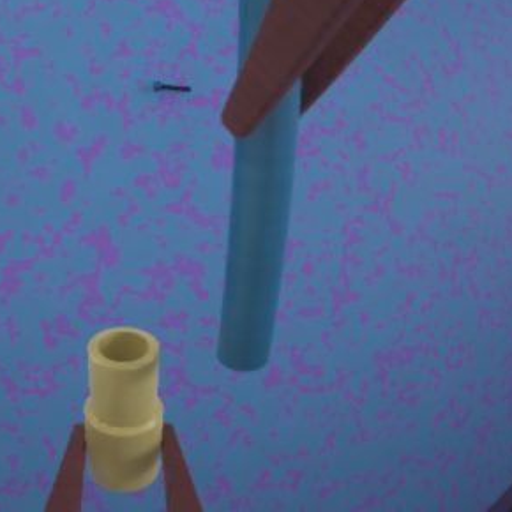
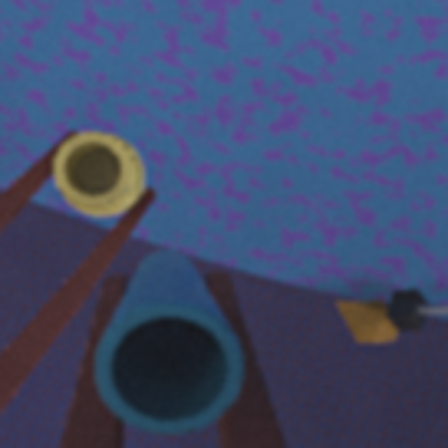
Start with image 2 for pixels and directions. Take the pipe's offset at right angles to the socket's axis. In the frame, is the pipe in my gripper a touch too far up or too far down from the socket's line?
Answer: down
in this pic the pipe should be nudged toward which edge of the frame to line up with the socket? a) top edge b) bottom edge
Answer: a
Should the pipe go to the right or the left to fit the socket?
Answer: It should go to the left.
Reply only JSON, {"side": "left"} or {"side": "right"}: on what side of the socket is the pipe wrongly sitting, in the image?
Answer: {"side": "right"}
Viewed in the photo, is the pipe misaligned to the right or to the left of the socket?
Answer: Right
